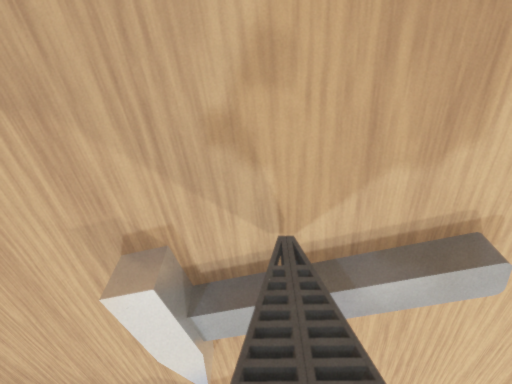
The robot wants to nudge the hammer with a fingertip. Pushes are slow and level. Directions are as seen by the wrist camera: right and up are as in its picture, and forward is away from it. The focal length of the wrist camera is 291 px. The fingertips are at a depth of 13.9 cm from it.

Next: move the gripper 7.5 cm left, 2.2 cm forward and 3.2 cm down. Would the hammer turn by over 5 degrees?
Yes

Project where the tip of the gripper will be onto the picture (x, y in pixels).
[144, 294]
